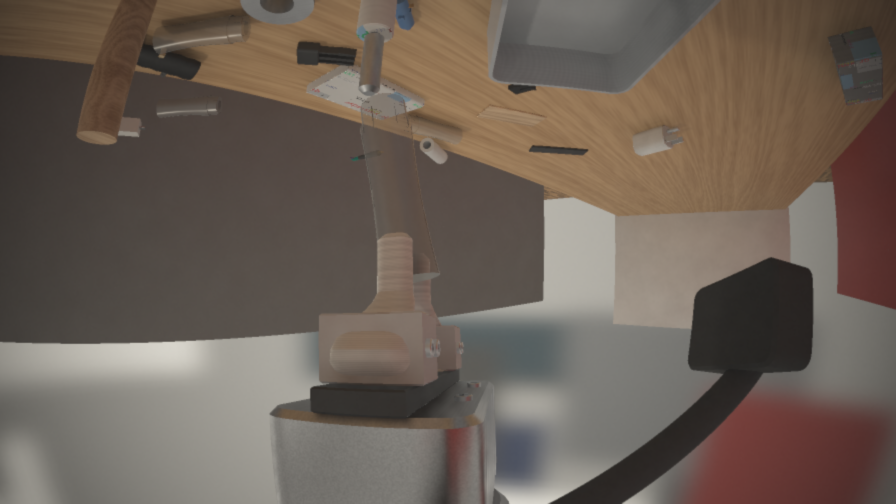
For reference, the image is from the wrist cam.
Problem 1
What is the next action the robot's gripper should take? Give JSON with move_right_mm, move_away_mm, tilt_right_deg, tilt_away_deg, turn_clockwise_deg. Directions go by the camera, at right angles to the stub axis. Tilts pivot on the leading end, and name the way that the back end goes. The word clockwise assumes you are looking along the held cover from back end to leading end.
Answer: {"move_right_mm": -6.0, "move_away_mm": 1.5, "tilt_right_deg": -10, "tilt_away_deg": 12, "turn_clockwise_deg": 0}
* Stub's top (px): (368,93)
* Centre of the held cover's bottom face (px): (382,106)
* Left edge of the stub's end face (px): (362,93)
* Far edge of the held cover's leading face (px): (382,118)
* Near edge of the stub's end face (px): (368,91)
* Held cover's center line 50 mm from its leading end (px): (401,226)
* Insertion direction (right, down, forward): [0.02, -1.00, 0.04]
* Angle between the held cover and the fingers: 9°
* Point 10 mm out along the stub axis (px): (366,116)
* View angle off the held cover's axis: 55°
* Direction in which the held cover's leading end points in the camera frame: [-0.19, -0.96, 0.21]
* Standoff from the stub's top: 5.9 mm
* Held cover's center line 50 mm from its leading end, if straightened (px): (376,232)
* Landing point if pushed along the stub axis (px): (383,92)
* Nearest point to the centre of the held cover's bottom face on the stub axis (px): (367,106)
